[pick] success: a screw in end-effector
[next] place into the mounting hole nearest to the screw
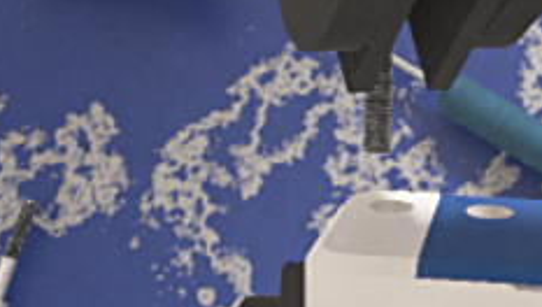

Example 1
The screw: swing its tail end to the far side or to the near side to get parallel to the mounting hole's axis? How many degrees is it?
0°
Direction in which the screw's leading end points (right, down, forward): [-0.05, 0.96, 0.28]
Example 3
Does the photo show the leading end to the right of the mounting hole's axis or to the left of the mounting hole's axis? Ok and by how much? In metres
Left, 0.0016 m
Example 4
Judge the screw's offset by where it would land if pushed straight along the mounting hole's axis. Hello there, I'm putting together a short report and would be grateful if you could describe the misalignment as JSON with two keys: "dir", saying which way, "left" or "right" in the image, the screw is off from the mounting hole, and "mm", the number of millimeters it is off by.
{"dir": "left", "mm": 1.6}
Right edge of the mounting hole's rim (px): (415, 206)
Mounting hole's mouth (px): (392, 205)
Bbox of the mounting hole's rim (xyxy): [369, 199, 415, 212]
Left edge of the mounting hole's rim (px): (369, 205)
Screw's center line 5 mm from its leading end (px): (377, 101)
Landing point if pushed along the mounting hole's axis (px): (375, 204)
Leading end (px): (376, 151)
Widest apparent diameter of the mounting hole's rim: 46 px
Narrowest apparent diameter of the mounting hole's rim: 13 px
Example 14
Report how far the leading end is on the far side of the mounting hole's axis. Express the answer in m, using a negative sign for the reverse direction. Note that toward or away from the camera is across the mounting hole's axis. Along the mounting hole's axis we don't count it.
0.0005
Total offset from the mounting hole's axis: 0.0017 m
